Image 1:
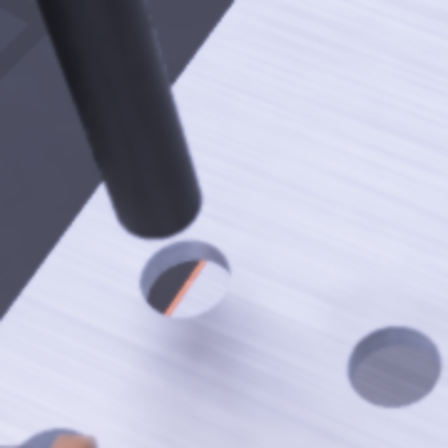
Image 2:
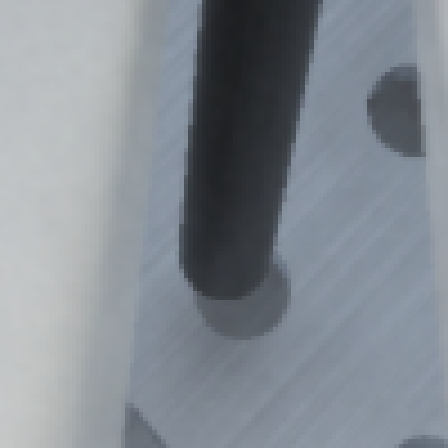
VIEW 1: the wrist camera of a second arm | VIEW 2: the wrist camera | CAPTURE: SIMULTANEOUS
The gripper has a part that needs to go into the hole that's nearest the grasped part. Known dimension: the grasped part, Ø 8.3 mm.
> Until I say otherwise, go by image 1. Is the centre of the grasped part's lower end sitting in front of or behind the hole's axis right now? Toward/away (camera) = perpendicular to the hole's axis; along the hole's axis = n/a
behind
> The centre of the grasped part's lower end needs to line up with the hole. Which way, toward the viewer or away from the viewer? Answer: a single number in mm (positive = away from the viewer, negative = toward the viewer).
-1.7
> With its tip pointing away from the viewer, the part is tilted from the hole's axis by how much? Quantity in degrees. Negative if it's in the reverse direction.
2
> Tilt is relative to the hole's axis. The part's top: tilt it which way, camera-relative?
Away from the camera.
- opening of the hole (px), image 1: (185, 278)
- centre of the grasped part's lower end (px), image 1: (158, 202)
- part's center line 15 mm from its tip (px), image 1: (127, 109)
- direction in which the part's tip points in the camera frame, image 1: [0.04, 0.52, 0.85]
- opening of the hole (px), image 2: (242, 287)
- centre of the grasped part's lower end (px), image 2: (225, 250)
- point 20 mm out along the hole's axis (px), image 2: (246, 211)
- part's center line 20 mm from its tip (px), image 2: (237, 167)
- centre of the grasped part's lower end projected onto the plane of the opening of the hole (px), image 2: (223, 289)
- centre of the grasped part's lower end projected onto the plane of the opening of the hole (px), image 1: (179, 265)
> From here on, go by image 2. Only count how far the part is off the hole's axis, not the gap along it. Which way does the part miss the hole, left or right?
left
